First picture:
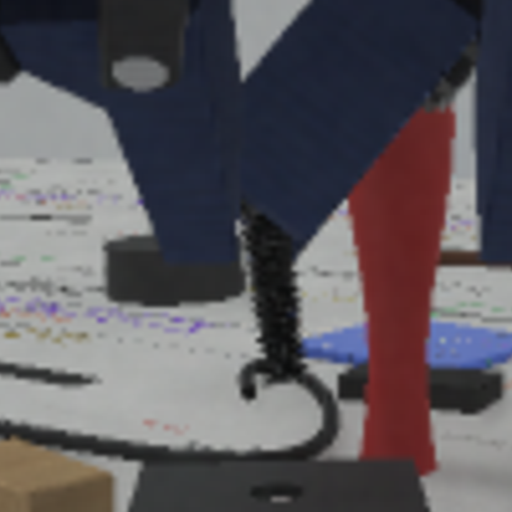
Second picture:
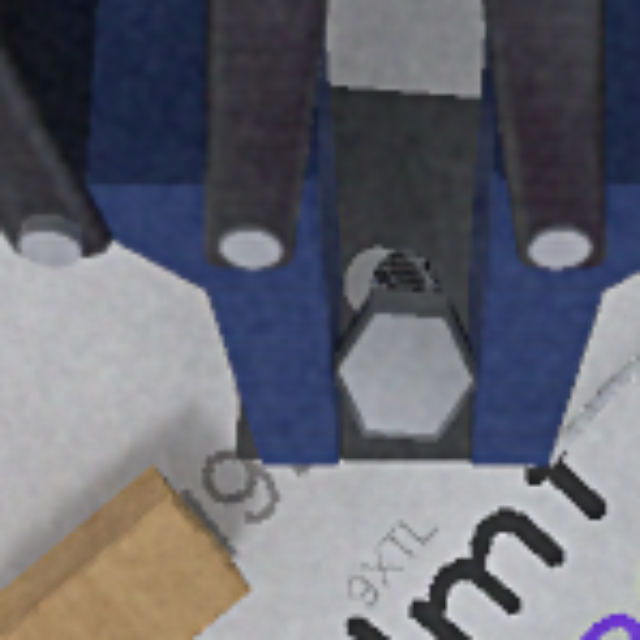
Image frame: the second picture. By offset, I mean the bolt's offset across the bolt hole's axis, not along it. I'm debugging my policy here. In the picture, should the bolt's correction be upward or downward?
Downward
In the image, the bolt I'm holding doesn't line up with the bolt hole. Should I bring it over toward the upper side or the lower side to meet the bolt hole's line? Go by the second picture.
lower
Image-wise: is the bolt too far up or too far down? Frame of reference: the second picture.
Too far up
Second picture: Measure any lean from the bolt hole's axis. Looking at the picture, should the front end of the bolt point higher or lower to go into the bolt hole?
lower
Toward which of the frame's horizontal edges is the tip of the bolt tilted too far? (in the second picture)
Toward the top edge
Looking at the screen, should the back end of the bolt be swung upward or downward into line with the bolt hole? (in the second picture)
upward
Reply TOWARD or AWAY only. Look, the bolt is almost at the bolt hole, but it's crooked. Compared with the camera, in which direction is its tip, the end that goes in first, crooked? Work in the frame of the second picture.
AWAY
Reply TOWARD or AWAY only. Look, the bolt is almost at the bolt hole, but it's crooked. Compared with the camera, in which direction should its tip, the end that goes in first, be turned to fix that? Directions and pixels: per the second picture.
TOWARD
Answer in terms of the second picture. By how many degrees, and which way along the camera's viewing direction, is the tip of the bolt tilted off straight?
12° away from the camera
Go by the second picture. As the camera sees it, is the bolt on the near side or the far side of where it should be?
the near side
